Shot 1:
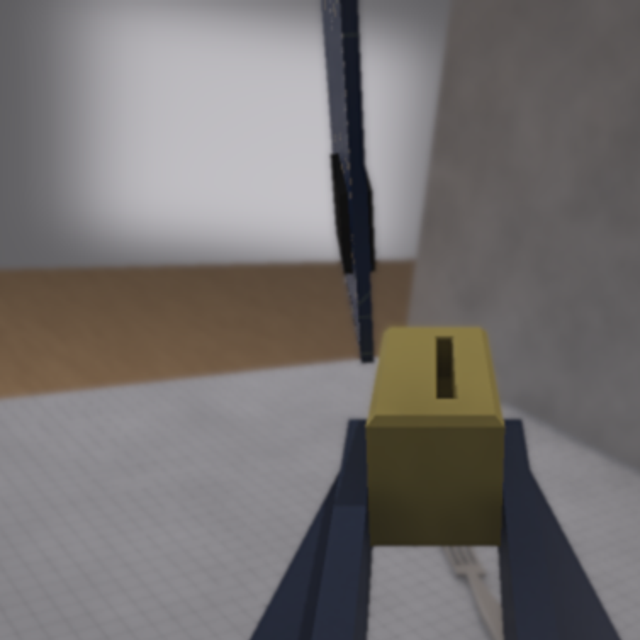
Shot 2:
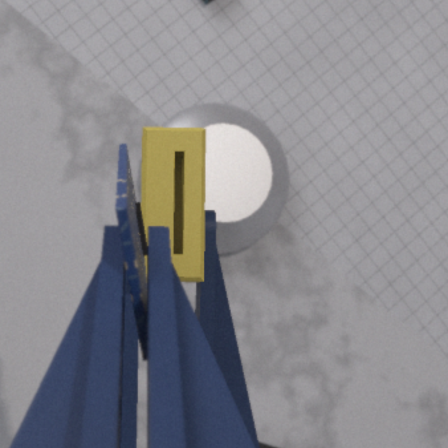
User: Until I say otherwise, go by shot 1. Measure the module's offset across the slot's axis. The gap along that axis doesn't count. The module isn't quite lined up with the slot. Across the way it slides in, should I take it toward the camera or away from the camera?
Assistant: toward
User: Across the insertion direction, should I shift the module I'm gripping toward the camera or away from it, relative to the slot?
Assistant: I should shift it toward the camera.
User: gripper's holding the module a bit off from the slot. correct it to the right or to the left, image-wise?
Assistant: to the right
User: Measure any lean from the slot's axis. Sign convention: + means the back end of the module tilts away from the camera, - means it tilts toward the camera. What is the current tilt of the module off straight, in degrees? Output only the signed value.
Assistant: -21
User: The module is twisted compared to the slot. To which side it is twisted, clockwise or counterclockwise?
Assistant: Counterclockwise
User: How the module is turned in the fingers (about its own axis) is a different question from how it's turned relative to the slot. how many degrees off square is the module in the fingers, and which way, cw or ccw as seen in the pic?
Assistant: 10° ccw
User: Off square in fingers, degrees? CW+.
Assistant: -10°
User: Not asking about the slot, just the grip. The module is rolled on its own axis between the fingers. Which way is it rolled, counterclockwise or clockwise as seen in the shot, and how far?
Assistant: Counterclockwise, 10°
